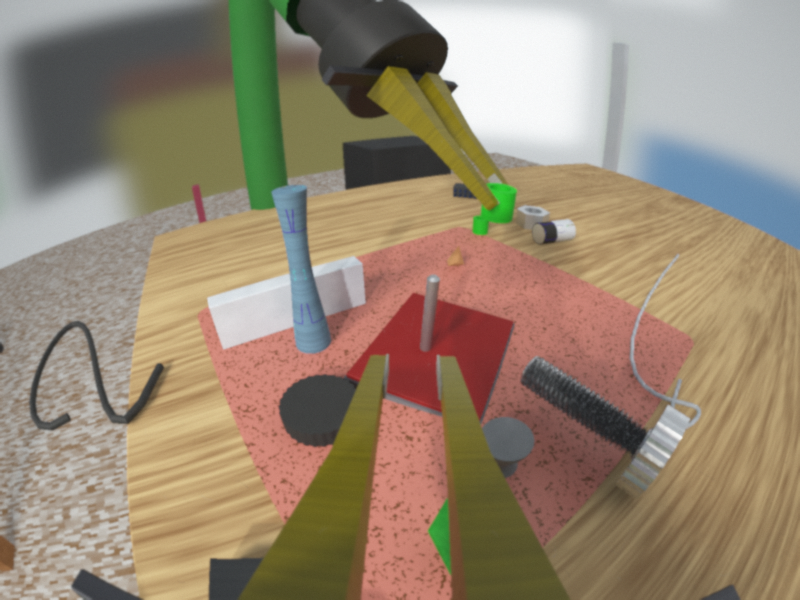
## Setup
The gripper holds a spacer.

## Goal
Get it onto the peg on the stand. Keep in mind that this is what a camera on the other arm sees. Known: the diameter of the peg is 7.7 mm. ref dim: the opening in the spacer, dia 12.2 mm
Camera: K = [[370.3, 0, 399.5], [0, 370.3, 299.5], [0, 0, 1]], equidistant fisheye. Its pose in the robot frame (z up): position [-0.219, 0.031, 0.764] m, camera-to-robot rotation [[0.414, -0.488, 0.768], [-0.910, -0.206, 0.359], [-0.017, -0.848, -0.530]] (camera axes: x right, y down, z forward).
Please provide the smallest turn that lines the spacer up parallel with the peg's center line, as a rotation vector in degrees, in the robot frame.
[1, 2, 0]
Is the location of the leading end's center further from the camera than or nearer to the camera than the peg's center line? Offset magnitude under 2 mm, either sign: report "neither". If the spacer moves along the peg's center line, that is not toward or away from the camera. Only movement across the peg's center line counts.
Further
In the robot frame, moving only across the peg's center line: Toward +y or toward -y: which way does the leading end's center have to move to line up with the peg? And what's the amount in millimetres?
+y, 25.6 mm
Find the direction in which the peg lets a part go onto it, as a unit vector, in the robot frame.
[0.00, 0.07, -1.00]
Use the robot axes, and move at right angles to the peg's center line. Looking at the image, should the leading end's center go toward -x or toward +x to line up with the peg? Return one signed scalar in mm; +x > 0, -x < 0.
-31.8
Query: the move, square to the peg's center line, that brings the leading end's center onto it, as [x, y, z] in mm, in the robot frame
[-31.8, 25.6, 1.8]
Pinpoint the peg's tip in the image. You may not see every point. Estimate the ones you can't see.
(433, 276)
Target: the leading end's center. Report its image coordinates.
(496, 217)
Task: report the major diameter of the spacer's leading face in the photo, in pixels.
32 px
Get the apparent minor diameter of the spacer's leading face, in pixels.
12 px
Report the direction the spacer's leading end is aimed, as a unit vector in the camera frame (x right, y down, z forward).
[-0.02, 0.82, 0.58]
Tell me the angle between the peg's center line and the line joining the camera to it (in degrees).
60°
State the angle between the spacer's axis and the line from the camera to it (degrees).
69°
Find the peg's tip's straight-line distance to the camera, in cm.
21.5 cm
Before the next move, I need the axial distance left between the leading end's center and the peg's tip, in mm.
32.3 mm
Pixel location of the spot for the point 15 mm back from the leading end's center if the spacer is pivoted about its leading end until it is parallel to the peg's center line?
(500, 193)
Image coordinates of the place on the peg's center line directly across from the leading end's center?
(439, 224)
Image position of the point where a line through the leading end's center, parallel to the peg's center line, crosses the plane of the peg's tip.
(488, 264)
